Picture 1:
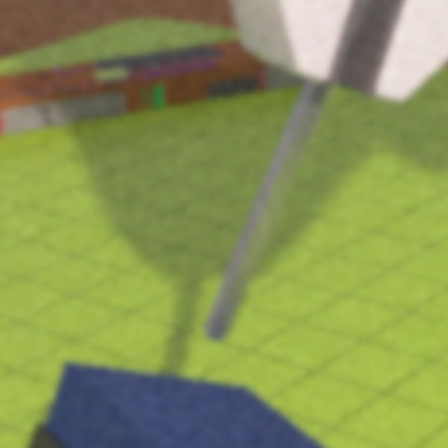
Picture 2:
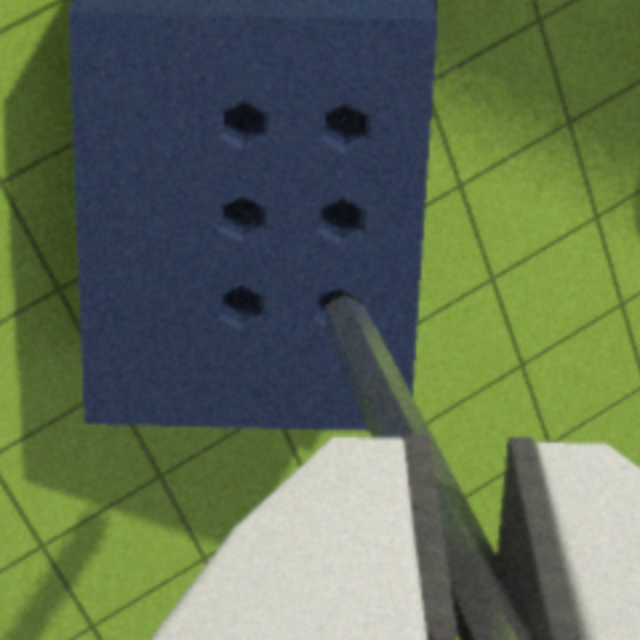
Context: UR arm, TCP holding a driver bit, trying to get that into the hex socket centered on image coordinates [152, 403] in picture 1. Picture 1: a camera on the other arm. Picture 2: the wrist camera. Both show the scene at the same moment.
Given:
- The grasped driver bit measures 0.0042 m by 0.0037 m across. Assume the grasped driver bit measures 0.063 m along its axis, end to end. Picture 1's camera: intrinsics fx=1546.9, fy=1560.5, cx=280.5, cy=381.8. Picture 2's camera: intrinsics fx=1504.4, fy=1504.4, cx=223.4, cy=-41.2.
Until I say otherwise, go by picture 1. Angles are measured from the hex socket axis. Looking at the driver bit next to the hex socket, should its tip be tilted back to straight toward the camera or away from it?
Its tip should be tilted back toward the camera.
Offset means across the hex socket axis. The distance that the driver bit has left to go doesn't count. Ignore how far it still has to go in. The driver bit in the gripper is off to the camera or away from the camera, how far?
To the camera, 9 mm.
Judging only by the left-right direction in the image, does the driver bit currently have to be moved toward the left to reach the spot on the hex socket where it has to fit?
Yes
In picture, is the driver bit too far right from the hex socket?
Yes
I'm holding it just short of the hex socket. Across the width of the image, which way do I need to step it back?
To the left.
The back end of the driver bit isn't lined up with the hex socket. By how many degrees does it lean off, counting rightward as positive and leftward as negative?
+5°
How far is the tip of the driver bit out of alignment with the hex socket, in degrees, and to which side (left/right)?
5 degrees, left
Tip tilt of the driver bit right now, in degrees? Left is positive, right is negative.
+5°
